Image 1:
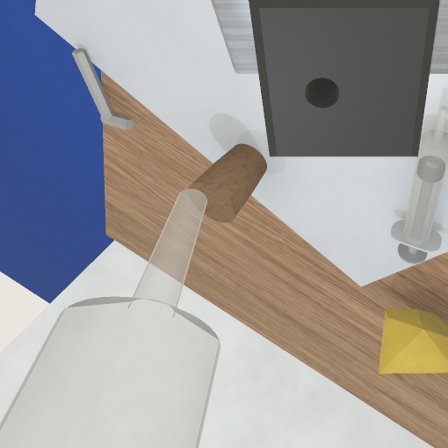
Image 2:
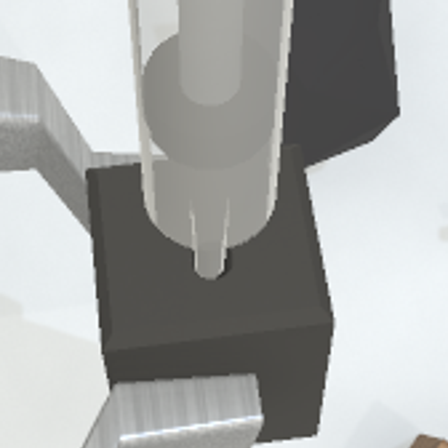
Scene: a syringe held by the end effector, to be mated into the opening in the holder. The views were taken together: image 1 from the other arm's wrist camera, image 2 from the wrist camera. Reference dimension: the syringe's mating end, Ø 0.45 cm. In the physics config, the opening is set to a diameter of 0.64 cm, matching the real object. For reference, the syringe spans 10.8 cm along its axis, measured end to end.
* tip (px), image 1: (193, 198)
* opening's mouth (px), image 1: (322, 93)
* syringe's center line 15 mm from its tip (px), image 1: (153, 305)
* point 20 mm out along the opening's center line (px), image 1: (317, 164)
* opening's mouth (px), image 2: (212, 259)
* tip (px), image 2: (209, 265)
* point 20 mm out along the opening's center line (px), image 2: (210, 193)
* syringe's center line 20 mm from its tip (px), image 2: (209, 185)
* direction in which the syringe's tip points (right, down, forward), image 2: [-0.01, 0.54, 0.84]
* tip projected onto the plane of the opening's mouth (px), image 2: (212, 357)
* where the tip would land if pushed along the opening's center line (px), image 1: (236, 83)
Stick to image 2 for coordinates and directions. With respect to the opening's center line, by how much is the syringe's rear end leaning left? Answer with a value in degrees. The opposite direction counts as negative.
-1
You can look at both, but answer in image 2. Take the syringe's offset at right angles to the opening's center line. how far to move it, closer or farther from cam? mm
farther, 15.5 mm
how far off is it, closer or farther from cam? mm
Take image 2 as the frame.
closer, 15.5 mm
